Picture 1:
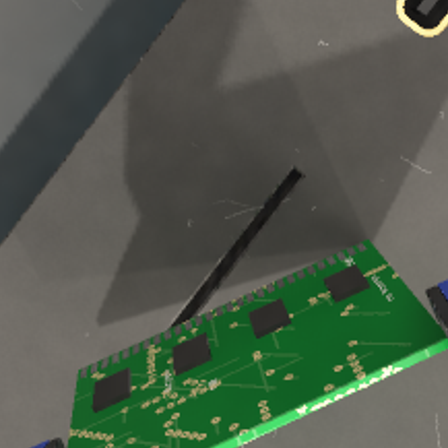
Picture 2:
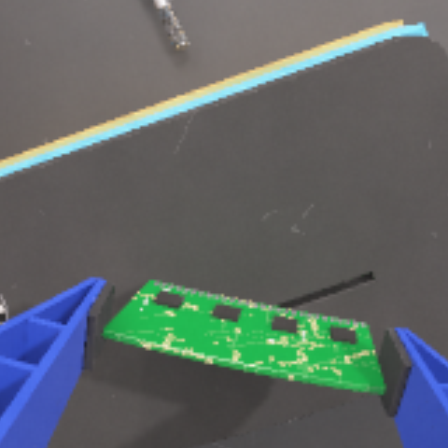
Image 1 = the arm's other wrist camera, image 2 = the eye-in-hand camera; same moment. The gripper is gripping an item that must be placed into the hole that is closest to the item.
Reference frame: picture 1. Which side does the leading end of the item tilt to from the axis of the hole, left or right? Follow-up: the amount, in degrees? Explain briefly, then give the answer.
Leading end at (227, 307)
30 mm back along its center line: (248, 389)
If it were straight, that would be at (220, 382)
The difference has a component of 28.9 px right
At about 6.82 px/mm, that's 28.9 / 6.82 = 4.2 mm
Its back end leans asin(4.2 / 30) = 8° that way, so its leading end points left
Answer: 8° left

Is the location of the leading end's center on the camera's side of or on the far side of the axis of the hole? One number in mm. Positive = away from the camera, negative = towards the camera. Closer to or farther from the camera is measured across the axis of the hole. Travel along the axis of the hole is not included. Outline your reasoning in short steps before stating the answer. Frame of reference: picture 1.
Picture 1: leading end at (227, 307), hole at (203, 294)
Picture 2: leading end at (257, 305), hole at (269, 312)
Let g be the gap along the axis, d the offset away from picture 1's camera, and s the offset to the right in picture 1
s ≈ 4.6 mm
In picture 1 it looks 1.5 mm out along the axis: 0.34 g + 0.94 d - 0.04 s = 1.5
In picture 2 it looks -2.0 mm out along the axis: 0.41 g - 0.64 d - 0.65 s = -2.0
Solving: g = 3.3 mm, d = 0.6 mm
Answer: 0.6

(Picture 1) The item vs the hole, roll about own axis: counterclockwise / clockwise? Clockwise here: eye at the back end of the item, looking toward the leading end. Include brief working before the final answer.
Across its leading end, its midline runs from (84, 371) to (365, 244)
Matched to the hole, that would run from (135, 428) to (319, 185)
So it's rolled about 30° clockwise
Answer: clockwise

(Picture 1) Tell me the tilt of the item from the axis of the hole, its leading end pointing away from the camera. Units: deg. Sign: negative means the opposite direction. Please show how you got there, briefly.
Leading end at (227, 307)
30 mm back along its center line: (248, 389)
If it were straight, that would be at (220, 382)
The difference has a component of 4.6 px away from the camera
At about 6.62 px/mm, that's 4.6 / 6.62 = 0.7 mm
Its back end leans asin(0.7 / 30) = 1° that way, so its leading end points towards the camera
Answer: -1
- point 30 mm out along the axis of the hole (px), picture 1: (190, 364)
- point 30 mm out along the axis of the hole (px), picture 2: (273, 367)
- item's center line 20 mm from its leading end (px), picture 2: (251, 331)
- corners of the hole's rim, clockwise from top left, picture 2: (167, 339), (370, 273), (372, 280), (170, 346)
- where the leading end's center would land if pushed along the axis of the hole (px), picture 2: (257, 300)
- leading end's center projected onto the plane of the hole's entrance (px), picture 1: (227, 300)
